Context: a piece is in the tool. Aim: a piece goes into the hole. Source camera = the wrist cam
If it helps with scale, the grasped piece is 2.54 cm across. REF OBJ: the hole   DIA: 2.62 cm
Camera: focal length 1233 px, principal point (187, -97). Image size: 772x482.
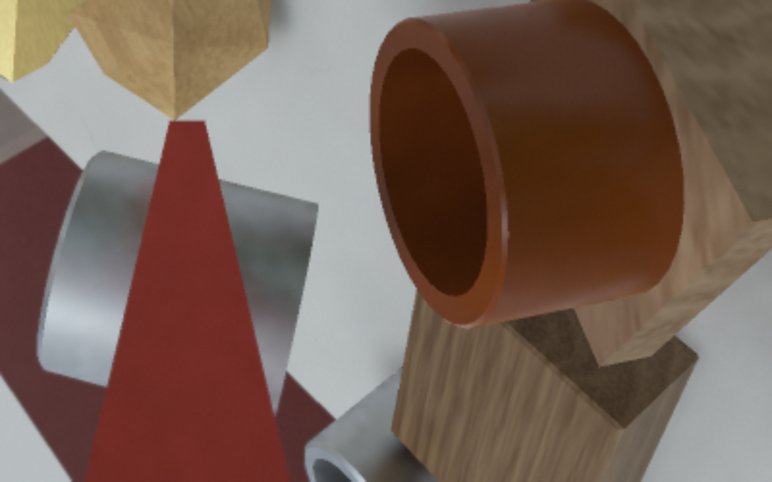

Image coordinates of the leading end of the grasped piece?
(294, 314)

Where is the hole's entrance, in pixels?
(428, 170)

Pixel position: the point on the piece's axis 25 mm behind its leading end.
(84, 259)

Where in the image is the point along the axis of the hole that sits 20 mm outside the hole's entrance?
(249, 198)

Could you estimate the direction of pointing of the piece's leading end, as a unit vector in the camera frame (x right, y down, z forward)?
[0.97, 0.21, -0.12]

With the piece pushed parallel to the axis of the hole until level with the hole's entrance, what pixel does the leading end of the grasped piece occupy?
(397, 295)

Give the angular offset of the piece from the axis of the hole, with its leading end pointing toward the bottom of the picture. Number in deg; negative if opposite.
23

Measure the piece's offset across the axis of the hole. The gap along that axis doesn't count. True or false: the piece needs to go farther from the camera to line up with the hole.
False

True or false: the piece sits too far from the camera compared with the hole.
True

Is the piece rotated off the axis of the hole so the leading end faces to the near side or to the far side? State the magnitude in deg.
near side, 15°
